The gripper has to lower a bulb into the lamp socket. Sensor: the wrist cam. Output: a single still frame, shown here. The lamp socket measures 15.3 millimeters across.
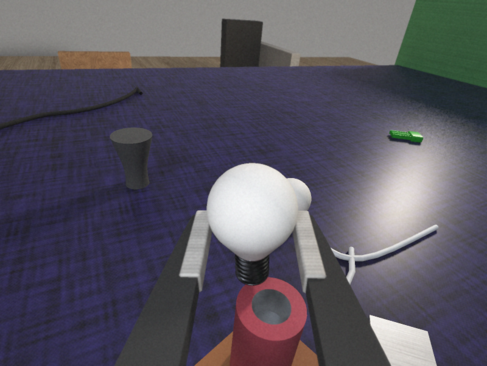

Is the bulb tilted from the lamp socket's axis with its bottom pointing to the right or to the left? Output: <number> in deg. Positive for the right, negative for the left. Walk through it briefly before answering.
Bottom at (252, 272)
30 mm back along its center line: (252, 214)
If it were straight, that would be at (260, 215)
The difference has a component of 8.2 px to the left
At about 2.81 px/mm, that's 8.2 / 2.81 = 2.9 mm
Its upper end leans asin(2.9 / 30) = 6° that way, so its bottom points to the right
Answer: 6
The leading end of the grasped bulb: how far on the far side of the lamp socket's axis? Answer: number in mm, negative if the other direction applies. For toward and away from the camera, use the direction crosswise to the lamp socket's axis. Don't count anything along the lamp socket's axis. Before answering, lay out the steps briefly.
Bottom at (252, 272), lamp socket at (271, 305)
Gap along the axis ≈ 3.5 mm
Pushed straight in, it lands at (251, 278)
Its miss has a component of 22.1 px further from the camera
Scale that way ≈ 2.09 px/mm
Offset = 22.1 / 2.09 = 10.6 mm
Answer: 10.6
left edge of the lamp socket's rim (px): (251, 301)
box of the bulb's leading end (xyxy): [235, 260, 268, 286]
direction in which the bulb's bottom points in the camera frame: [0.02, 0.86, 0.52]
